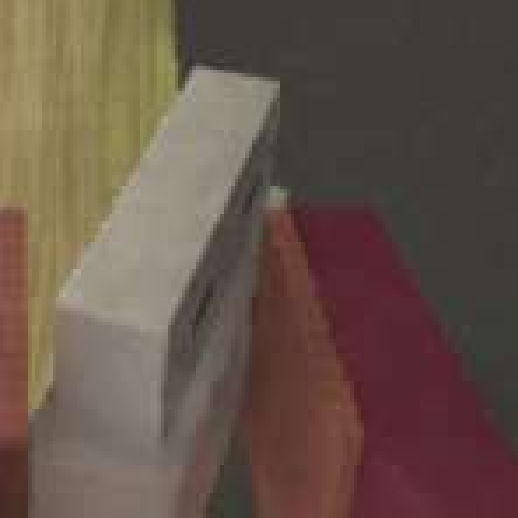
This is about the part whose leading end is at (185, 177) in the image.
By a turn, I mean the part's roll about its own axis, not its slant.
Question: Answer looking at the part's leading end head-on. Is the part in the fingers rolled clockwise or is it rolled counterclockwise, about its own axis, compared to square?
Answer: clockwise
